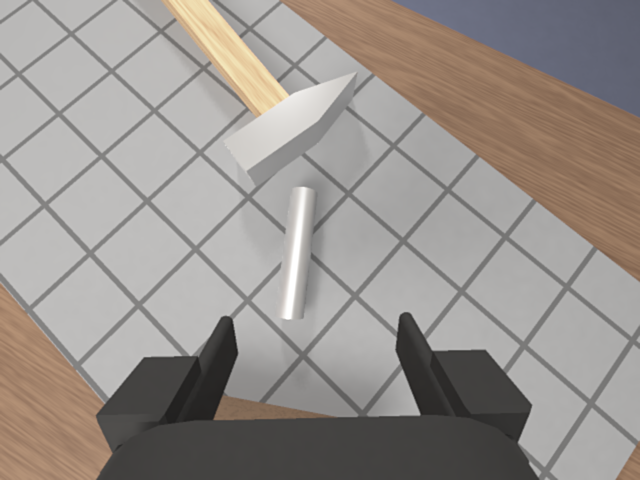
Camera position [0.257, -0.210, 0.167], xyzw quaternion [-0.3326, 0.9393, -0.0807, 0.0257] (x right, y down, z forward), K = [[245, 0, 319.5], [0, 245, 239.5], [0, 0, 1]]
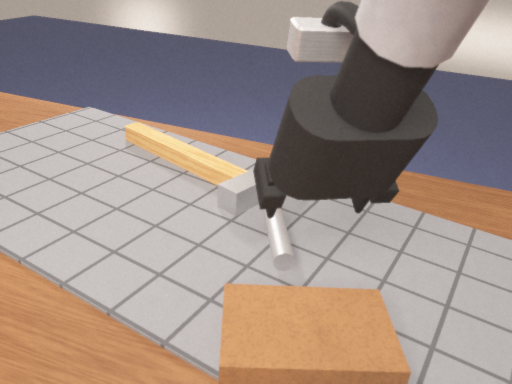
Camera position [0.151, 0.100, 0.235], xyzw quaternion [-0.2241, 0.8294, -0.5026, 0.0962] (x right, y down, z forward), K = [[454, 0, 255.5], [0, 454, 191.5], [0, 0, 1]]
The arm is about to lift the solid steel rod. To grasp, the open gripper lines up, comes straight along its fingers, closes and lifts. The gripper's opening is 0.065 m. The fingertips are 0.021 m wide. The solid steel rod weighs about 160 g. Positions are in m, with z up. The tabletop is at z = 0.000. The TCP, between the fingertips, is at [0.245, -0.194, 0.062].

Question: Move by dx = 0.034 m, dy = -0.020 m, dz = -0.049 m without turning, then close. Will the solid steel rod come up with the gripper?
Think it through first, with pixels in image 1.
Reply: Open fingertips: [244, 256] and [347, 255]
Their height above the table: 0.013 m
Way in: clear.
The fingers overlap it by 0.012 m from their tips.
Width at the pads: 0.017 m
Once gripped, the pads press on it about 10° from head-on.
Weight: about 160 g
Center of mass: [297, 251]
The pads can hold that.
Answer: Yes.
